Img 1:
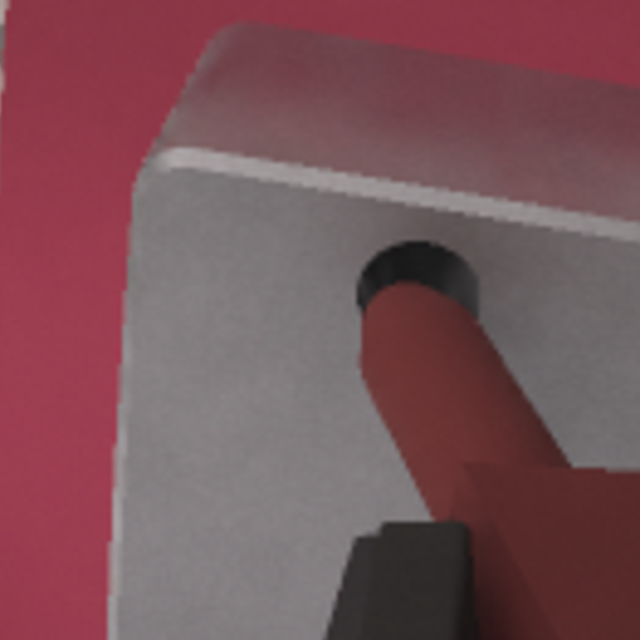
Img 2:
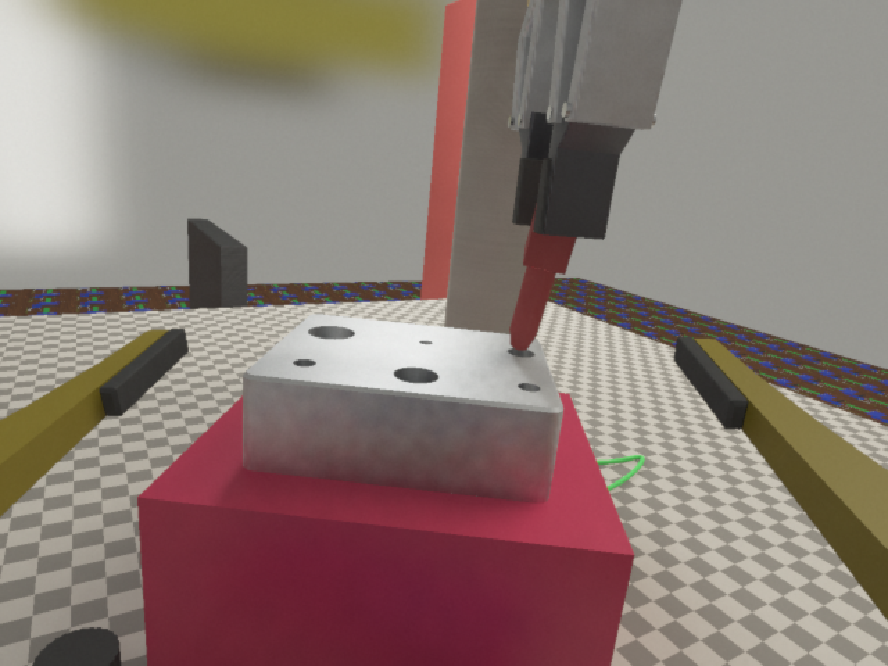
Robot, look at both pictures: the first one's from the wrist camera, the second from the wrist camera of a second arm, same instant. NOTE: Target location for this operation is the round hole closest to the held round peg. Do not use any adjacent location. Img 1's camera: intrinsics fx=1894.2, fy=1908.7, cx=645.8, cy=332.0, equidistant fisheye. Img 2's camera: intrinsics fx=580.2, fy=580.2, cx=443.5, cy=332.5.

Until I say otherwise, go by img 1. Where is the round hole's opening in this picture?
(419, 297)
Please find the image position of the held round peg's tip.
(403, 322)
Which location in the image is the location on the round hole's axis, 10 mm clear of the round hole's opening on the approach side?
(409, 347)
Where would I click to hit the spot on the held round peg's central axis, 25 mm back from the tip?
(474, 445)
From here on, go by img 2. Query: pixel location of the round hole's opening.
(520, 352)
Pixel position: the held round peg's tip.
(519, 344)
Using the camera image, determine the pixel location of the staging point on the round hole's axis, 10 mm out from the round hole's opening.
(523, 331)
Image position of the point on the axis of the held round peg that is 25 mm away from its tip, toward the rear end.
(532, 298)
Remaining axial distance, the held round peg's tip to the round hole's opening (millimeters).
3 mm
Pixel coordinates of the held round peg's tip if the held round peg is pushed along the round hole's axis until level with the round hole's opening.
(518, 351)
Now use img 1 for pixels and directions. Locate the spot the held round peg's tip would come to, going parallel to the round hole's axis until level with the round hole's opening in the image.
(406, 306)
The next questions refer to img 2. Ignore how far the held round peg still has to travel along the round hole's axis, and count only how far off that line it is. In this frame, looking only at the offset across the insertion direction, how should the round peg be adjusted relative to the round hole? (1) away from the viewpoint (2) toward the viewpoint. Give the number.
2
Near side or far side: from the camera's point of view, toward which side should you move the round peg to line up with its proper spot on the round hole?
Near side
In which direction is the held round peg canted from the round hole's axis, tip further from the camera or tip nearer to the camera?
further
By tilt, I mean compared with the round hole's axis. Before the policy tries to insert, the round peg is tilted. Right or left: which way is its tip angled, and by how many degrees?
Left, 7 degrees
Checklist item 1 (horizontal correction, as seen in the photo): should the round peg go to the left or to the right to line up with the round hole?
Right
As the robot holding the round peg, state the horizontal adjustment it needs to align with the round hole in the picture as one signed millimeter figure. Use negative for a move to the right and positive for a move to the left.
-1 mm
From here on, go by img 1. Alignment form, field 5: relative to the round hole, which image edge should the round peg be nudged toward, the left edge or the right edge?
Right edge
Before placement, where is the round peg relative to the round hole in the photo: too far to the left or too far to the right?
It's too far to the left.
